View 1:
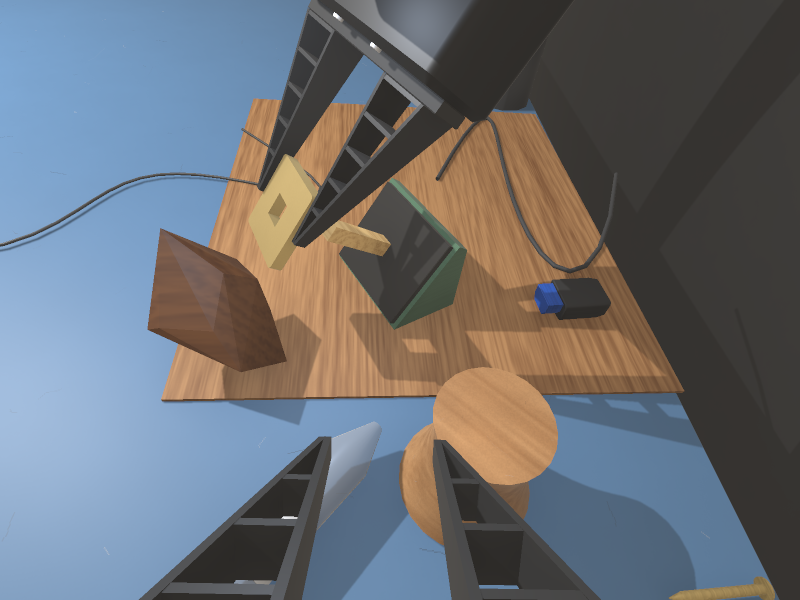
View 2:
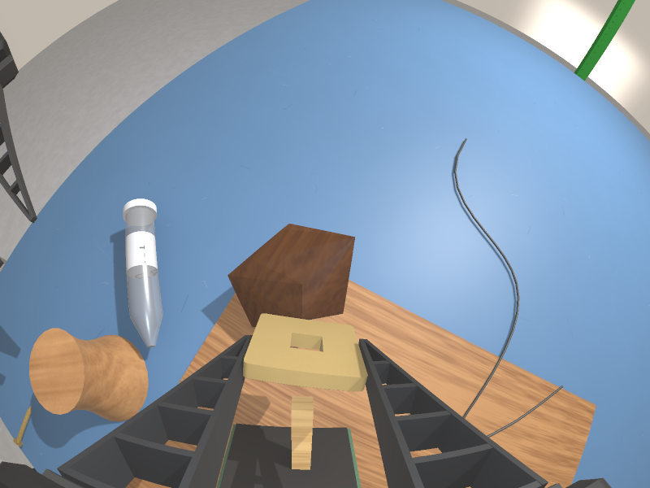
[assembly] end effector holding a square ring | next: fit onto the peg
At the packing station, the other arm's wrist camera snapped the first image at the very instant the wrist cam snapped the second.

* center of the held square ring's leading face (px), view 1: x=288, y=213
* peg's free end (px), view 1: x=328, y=229
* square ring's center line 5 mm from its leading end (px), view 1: x=280, y=210
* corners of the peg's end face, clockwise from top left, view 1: x=328, y=216, x=336, y=227, x=327, y=241, x=319, y=230
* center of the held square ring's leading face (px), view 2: x=304, y=355
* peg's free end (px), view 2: x=302, y=403
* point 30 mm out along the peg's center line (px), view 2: x=303, y=350
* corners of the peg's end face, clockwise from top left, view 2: x=292, y=396, x=312, y=396, x=313, y=410, x=291, y=409
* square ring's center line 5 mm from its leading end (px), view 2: x=306, y=345
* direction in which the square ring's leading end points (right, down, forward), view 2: [-0.15, 0.97, 0.19]
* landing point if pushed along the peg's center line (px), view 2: x=303, y=405
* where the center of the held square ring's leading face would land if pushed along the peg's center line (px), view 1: x=329, y=226

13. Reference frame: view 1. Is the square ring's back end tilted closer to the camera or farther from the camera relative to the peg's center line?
farther

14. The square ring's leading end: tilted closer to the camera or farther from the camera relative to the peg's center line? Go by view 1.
closer

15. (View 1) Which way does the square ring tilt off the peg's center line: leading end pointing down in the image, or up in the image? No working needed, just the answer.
down

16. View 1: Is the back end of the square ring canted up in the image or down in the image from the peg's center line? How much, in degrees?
2 degrees up

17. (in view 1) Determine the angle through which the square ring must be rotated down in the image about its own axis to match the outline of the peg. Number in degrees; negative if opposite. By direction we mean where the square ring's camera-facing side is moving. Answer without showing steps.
-1

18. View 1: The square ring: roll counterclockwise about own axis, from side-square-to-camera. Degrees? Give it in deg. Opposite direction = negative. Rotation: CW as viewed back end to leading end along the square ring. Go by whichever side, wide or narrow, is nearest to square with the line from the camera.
-25

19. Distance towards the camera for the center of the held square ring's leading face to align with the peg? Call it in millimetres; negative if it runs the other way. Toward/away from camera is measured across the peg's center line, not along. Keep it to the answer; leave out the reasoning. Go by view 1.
-0.4

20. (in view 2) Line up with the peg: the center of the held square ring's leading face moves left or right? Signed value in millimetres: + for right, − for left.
-0.4
